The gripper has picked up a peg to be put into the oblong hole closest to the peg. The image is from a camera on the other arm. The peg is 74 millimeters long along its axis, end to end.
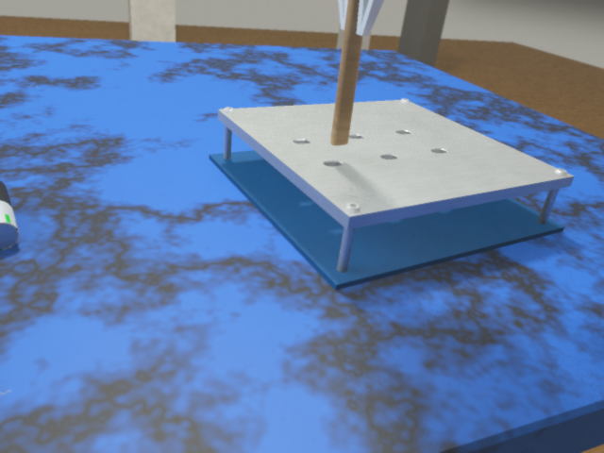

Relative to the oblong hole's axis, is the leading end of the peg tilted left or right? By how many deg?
right, 1 deg
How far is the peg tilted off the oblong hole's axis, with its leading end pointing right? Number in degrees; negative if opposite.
+1
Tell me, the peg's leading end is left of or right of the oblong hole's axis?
right
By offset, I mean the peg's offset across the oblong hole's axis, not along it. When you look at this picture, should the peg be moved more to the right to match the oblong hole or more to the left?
left
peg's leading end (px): [339, 144]
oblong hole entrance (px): [333, 163]
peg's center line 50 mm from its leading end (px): [352, 46]
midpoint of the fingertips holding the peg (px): [354, 32]
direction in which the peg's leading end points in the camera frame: [-0.09, 0.88, 0.46]
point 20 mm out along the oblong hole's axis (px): [338, 127]
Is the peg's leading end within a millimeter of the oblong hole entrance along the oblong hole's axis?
no
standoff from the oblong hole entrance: 10 mm
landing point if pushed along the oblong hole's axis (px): [336, 160]
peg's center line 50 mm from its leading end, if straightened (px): [353, 47]
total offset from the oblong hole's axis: 5 mm
